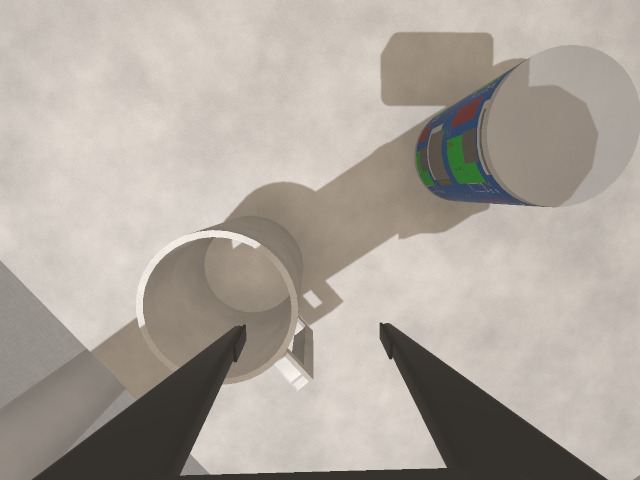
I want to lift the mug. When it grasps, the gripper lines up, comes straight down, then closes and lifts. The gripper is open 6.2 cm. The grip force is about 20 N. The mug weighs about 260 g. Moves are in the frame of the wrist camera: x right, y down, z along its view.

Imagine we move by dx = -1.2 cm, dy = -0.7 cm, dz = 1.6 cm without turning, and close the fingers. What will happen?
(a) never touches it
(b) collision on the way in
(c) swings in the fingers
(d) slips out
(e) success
a

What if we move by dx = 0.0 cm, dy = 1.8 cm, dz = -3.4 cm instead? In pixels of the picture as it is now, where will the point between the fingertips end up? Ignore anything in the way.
[311, 406]

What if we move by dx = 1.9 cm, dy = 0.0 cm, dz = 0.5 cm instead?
[352, 327]

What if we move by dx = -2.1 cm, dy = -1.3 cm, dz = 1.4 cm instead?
[271, 298]

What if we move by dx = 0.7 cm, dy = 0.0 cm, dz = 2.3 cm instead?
[327, 319]

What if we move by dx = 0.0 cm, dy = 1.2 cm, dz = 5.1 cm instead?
[314, 327]

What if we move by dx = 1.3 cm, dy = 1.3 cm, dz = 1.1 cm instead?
[340, 350]

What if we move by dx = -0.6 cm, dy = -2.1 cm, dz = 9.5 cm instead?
[307, 268]

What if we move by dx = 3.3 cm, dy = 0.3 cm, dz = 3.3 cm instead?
[372, 320]
